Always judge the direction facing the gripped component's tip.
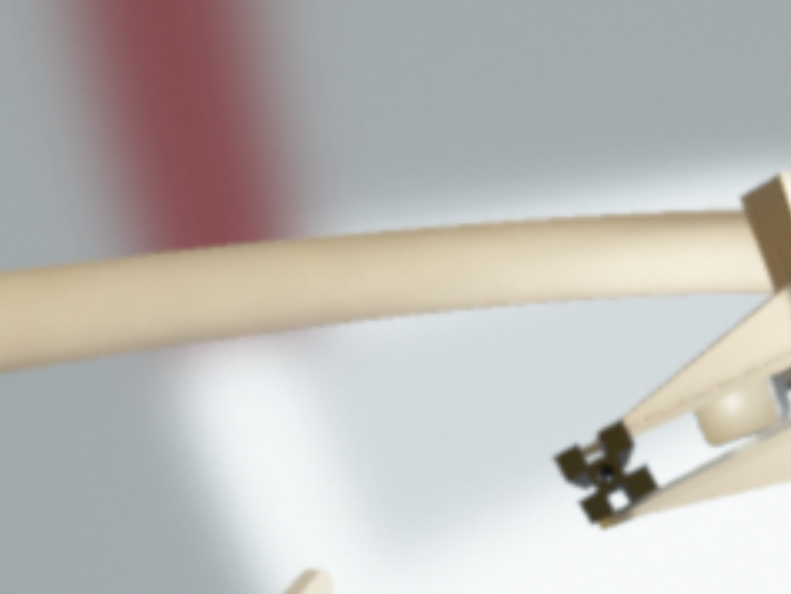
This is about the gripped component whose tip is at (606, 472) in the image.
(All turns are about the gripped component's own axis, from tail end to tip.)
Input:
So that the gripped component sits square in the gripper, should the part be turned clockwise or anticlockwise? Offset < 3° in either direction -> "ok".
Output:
Clockwise

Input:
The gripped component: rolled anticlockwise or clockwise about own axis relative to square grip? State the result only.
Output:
Anticlockwise
